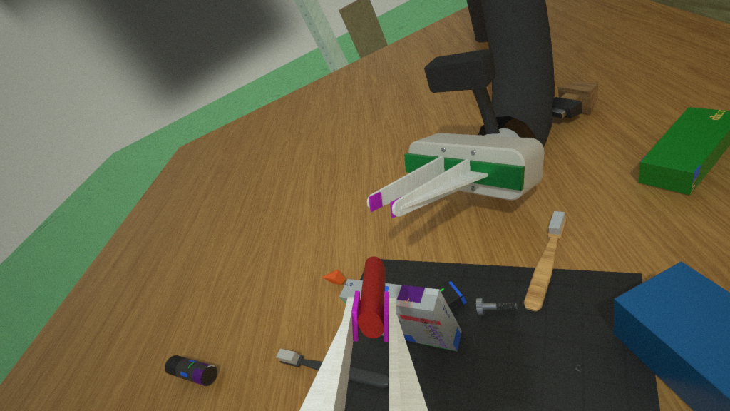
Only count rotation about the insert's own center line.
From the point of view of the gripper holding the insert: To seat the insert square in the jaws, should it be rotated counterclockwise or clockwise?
Clockwise
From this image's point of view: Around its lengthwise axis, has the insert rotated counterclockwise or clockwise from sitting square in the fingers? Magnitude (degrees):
Counterclockwise, 20 degrees
